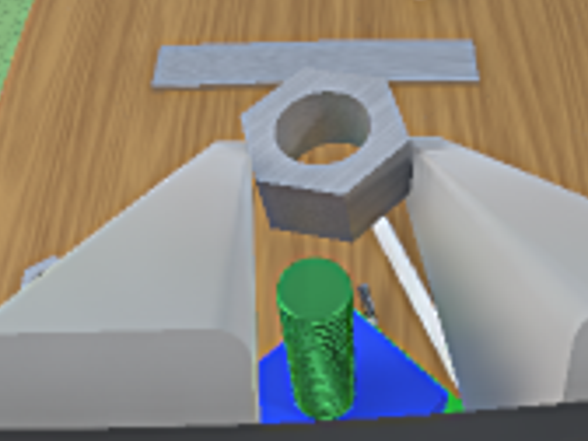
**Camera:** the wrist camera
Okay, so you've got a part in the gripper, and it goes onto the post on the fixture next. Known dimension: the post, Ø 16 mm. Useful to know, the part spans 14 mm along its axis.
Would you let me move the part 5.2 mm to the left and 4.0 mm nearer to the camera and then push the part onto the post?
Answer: No. Tilt the part's tail end 5 degrees to the right, pivoting on its lower end. Then make that move, and push it straight on.

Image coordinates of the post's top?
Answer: (313, 287)

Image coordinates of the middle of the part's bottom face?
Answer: (333, 178)

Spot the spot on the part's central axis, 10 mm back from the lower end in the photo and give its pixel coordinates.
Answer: (325, 141)

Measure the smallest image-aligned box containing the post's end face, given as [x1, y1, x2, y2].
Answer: [278, 257, 349, 318]

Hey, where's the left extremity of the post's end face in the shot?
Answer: (278, 290)

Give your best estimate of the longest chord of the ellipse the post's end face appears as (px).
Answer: 72

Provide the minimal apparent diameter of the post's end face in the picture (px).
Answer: 61

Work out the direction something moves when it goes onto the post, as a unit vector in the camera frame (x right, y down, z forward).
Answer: [0.02, 0.59, 0.81]

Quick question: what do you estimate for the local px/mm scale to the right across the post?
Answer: 5.0

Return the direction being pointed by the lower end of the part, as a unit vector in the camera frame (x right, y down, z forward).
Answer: [0.11, 0.58, 0.81]

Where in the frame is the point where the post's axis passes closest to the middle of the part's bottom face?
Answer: (305, 198)

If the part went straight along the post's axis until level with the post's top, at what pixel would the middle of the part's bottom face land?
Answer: (338, 269)

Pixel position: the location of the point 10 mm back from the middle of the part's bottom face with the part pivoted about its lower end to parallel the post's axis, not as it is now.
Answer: (331, 140)
